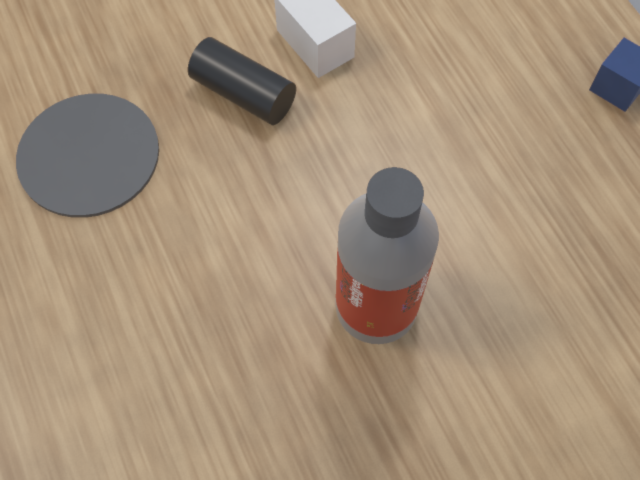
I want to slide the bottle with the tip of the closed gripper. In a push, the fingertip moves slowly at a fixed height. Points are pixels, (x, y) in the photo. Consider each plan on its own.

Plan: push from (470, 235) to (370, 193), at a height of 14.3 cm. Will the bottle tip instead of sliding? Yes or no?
Yes

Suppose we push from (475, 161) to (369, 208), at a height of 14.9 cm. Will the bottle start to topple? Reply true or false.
true
